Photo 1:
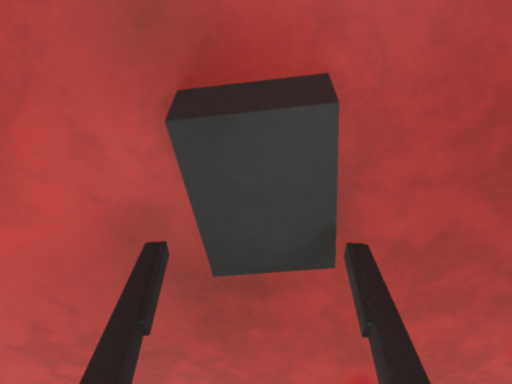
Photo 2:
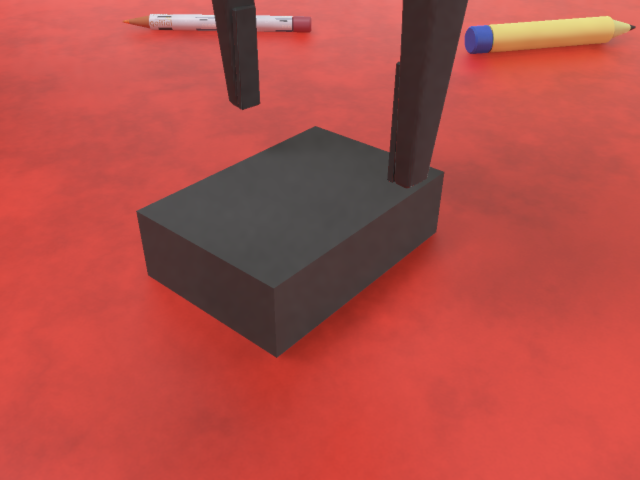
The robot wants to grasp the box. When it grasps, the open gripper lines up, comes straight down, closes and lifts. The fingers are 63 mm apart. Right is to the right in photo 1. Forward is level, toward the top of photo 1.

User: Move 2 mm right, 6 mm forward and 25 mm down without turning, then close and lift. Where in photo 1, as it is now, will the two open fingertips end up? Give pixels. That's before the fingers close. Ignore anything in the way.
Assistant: (183, 190) and (341, 191)

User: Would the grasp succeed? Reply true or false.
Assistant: true

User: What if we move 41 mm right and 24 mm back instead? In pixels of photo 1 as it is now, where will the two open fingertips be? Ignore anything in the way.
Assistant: (280, 288) and (438, 289)

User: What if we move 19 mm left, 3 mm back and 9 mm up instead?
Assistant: (109, 272) and (293, 273)

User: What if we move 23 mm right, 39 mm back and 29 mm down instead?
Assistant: (238, 256) and (368, 257)

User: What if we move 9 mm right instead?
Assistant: (194, 247) and (370, 249)

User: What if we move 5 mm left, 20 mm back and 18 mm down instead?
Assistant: (171, 247) and (318, 248)
